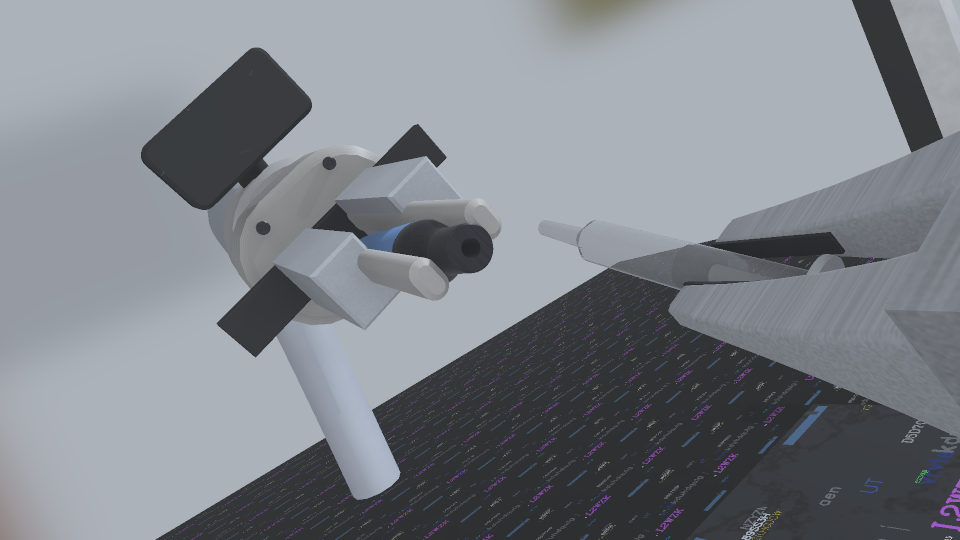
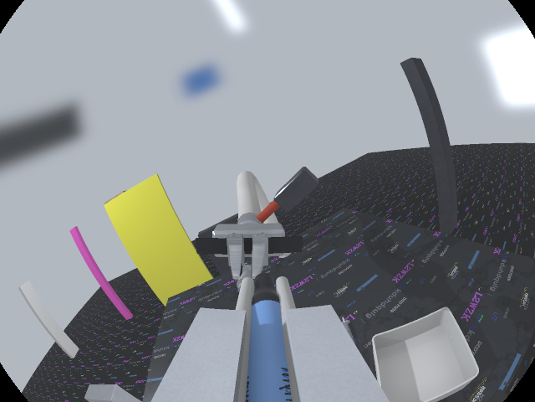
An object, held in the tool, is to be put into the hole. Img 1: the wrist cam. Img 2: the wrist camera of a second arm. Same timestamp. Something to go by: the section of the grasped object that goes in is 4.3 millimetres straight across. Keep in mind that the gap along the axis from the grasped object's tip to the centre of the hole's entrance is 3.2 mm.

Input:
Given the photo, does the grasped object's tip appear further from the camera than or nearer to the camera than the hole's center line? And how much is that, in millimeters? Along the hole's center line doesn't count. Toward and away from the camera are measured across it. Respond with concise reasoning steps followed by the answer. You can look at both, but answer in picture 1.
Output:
Picture 1: leading end at x=543, y=227, hole at x=470, y=247
Picture 2: leading end at x=240, y=289, hole at x=263, y=280
Let g be the gap along the axis, d the offset away from picture 1's camera, and s the offset downward in picture 1
s ≈ -1.9 mm
In picture 1 it looks 17.1 mm out along the axis: 0.39 g + 0.92 d + 0.02 s = 17.1
In picture 2 it looks -5.3 mm out along the axis: 0.53 g - 0.48 d - 0.7 s = -5.3
Solving: g = 3.2 mm, d = 17.3 mm
Final answer: further, 17.3 mm
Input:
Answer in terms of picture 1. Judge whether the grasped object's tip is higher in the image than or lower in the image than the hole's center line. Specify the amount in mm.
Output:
higher, 1.9 mm
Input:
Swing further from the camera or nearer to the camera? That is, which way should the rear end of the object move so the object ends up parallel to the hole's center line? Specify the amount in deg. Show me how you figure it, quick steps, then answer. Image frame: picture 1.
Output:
Leading end at x=543, y=227
30 mm back along its center line: x=648, y=256
If it were straight, that would be at x=622, y=213
The difference has a component of 25.9 px further from the camera
At about 4.34 px/mm, that's 25.9 / 4.34 = 6.0 mm
Its rear end leans asin(6.0 / 30) = 12° that way, so its leading end points nearer to the camera
Final answer: nearer, 12 degrees
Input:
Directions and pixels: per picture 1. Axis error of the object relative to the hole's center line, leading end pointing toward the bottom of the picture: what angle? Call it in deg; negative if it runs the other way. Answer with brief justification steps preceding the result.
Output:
Leading end at x=543, y=227
30 mm back along its center line: x=648, y=256
If it were straight, that would be at x=622, y=213
The difference has a component of 46.6 px toward the bottom of the picture
At about 5.27 px/mm, that's 46.6 / 5.27 = 8.8 mm
Its rear end leans asin(8.8 / 30) = 17° that way, so its leading end points toward the top of the picture
Final answer: -17
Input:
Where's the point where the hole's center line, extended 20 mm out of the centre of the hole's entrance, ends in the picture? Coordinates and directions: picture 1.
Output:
x=510, y=242
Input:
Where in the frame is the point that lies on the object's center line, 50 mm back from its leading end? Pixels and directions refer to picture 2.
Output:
x=246, y=276
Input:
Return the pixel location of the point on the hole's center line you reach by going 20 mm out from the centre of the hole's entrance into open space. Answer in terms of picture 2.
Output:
x=262, y=265
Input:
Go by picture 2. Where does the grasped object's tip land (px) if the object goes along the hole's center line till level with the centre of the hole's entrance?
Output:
x=240, y=292
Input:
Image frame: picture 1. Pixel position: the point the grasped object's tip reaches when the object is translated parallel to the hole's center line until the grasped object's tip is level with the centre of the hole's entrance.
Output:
x=537, y=228
